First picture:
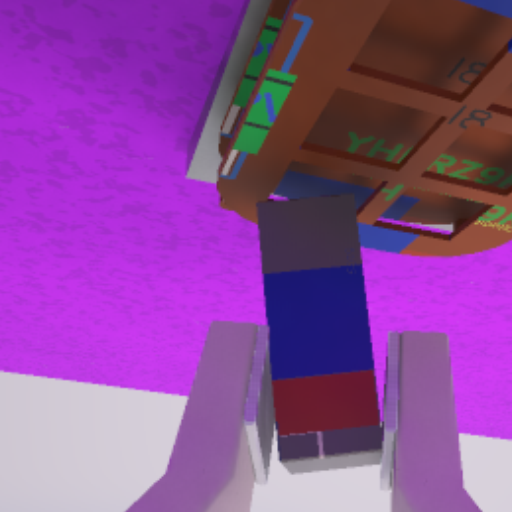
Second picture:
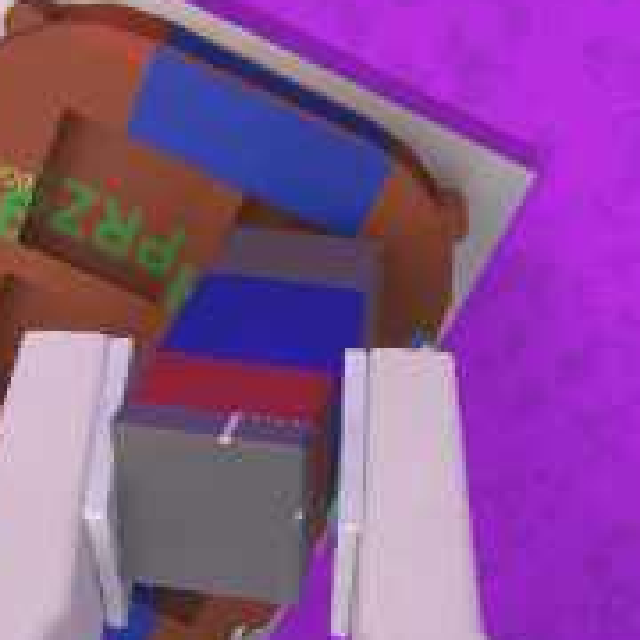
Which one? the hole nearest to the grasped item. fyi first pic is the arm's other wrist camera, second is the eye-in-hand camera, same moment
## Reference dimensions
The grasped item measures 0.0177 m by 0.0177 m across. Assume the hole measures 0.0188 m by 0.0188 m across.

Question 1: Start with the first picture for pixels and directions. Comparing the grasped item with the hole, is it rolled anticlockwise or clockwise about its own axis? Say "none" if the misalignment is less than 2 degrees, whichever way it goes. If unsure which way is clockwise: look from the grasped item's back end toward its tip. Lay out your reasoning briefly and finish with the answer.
Across its tip, its midline runs from (262, 223) to (354, 214)
Matched to the hole, that would run from (263, 214) to (351, 222)
So it's rolled about 22° anticlockwise
So: anticlockwise
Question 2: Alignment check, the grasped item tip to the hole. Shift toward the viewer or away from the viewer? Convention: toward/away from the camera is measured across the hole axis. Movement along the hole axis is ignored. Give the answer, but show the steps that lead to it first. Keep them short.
The first picture: tip at (308, 218), hole at (324, 193)
The second picture: tip at (307, 300), hole at (286, 288)
Let g be the gap along the axis, d the offset away from the first picture's camera, and s the offset to the right in the first picture
s ≈ -2.9 mm
In the first picture it looks 4.8 mm out along the axis: 0.89 g + 0.45 d = 4.8
In the second picture it looks 0.9 mm out along the axis: 0.42 g - 0.9 d + 0.07 s = 0.9
Solving: g = 4.9 mm, d = 1.0 mm
So: toward
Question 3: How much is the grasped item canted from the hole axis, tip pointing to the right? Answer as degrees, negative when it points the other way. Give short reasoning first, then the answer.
Tip at (308, 218)
30 mm back along its center line: (324, 369)
If it were straight, that would be at (304, 370)
The difference has a component of 19.8 px to the right
At about 5.46 px/mm, that's 19.8 / 5.46 = 3.6 mm
Its back end leans asin(3.6 / 30) = 7° that way, so its tip points to the left
So: -7
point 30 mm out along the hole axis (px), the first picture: (321, 343)
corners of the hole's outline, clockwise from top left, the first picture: (291, 160), (388, 181), (352, 221), (264, 204)
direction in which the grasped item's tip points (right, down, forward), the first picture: [-0.12, -0.97, 0.20]
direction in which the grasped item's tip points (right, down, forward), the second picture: [0.17, -0.53, 0.83]
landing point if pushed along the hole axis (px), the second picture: (310, 283)
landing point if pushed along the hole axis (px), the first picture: (309, 195)
